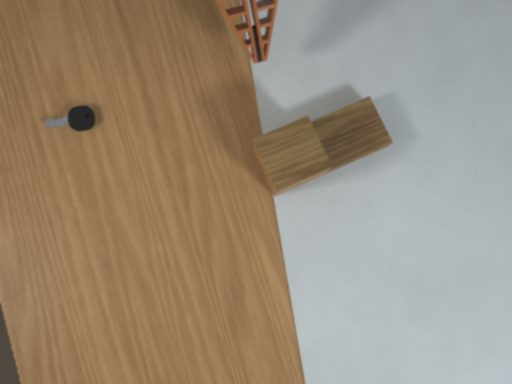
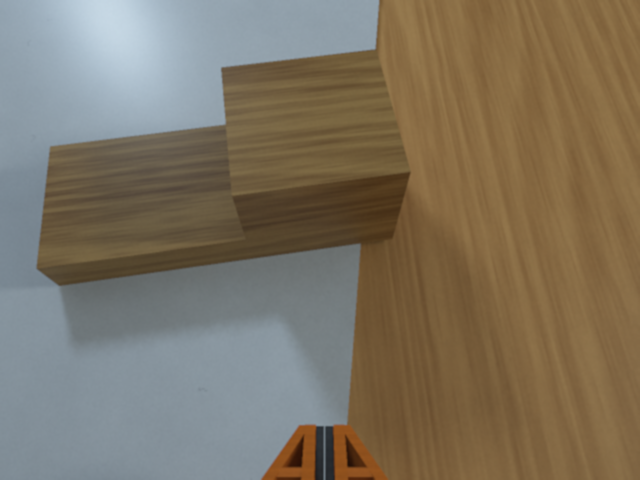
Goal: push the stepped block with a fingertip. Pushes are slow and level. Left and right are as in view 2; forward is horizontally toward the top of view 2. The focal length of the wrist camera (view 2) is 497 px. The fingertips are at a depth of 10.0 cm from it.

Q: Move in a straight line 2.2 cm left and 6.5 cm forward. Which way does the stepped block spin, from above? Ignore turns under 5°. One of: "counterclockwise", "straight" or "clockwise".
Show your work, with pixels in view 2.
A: The push goes from (324, 442) to (237, 173).
In view 2, it goes mostly up.
The center of mass is at (258, 172). Projected to the push's height, it's at (252, 145).
The push's line passes left of the center of mass.
Pushing up, left of the center of mass, turns it clockwise.
Answer: clockwise

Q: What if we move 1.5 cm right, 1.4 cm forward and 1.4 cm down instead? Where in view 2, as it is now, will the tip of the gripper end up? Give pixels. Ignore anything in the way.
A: (386, 382)

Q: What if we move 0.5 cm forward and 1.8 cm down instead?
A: (324, 426)
